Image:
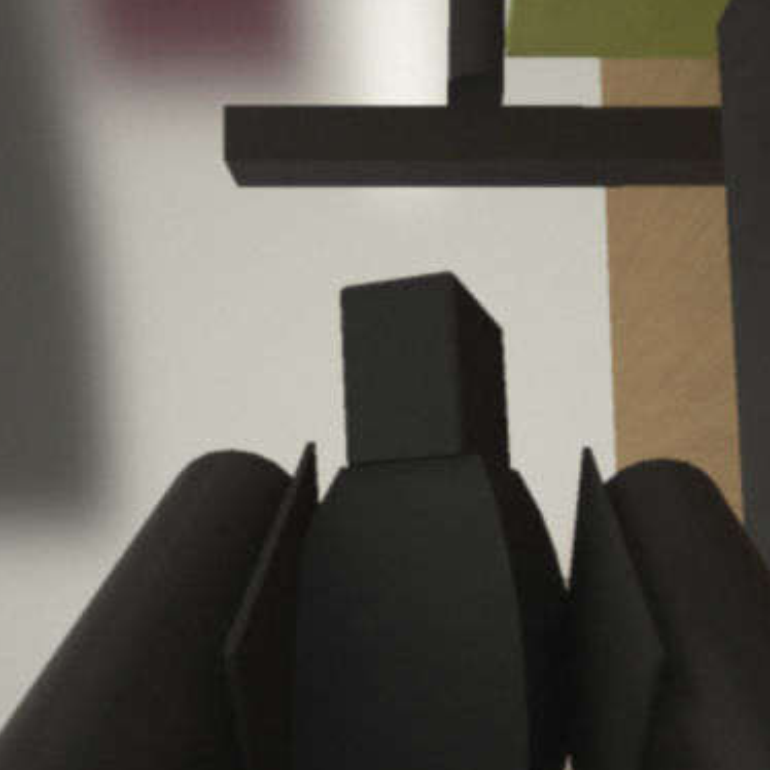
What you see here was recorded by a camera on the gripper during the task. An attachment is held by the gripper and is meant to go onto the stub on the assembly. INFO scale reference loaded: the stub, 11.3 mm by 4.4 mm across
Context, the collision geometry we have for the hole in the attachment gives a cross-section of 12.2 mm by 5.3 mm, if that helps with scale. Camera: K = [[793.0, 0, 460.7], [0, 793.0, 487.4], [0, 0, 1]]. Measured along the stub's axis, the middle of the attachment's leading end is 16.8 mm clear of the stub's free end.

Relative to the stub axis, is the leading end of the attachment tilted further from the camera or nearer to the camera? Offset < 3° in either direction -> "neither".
neither

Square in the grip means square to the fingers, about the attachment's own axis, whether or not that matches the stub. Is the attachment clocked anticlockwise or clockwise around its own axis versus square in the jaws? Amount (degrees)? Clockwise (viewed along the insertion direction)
anticlockwise, 16.8°

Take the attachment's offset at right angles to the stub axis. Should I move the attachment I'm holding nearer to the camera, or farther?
I should move it farther.

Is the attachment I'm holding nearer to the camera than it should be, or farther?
It's nearer than it should be.

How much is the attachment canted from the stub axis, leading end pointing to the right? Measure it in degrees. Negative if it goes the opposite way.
-4.0

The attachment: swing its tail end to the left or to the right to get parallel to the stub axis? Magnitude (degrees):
left, 4.0°

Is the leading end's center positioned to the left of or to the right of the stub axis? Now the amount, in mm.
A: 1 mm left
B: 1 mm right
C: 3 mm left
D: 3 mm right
C

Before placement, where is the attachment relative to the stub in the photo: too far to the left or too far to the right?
It's too far to the left.

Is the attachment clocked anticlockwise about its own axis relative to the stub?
yes
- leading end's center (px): (428, 308)
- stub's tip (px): (474, 114)
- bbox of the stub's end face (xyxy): [447, 73, 503, 149]
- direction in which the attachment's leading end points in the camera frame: [-0.05, -1.00, 0.08]
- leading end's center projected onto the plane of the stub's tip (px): (433, 99)
